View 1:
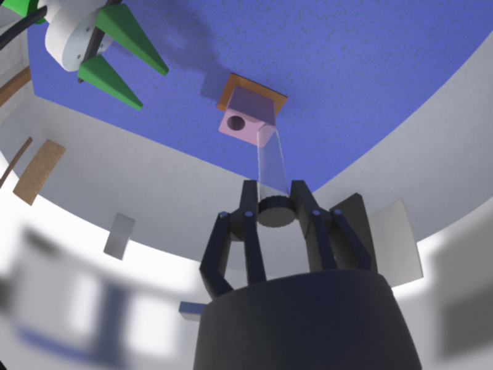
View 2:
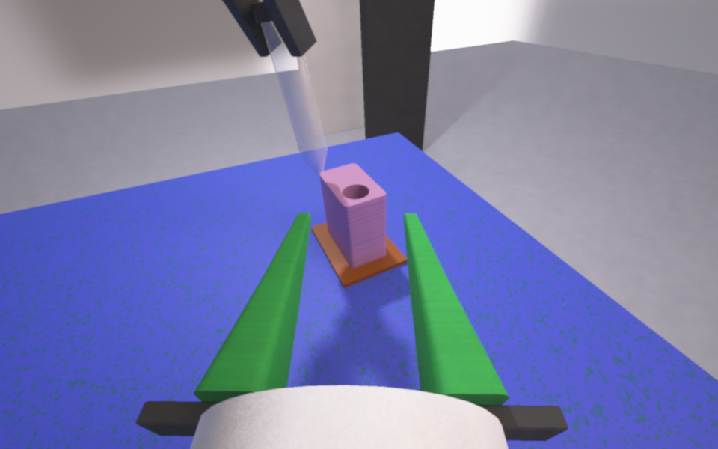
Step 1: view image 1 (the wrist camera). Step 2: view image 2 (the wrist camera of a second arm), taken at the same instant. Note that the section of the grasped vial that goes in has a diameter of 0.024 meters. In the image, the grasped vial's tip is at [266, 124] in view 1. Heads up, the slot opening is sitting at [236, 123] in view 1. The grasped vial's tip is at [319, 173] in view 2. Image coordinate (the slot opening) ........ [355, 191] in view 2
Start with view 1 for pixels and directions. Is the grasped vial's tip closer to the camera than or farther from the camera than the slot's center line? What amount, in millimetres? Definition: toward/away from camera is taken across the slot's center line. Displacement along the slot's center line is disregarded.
closer, 9.8 mm

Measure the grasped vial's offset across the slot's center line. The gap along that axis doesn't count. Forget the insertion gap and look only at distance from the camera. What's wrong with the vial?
Too close to the camera.

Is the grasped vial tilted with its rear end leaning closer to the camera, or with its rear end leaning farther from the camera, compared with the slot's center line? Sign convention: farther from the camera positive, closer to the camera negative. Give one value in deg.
-5
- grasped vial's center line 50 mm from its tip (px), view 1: [269, 149]
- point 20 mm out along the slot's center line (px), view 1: [233, 132]
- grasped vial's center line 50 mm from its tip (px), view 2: [305, 121]
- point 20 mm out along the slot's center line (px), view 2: [354, 171]
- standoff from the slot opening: 8.3 mm
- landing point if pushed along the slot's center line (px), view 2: [321, 181]
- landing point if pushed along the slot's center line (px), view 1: [266, 121]
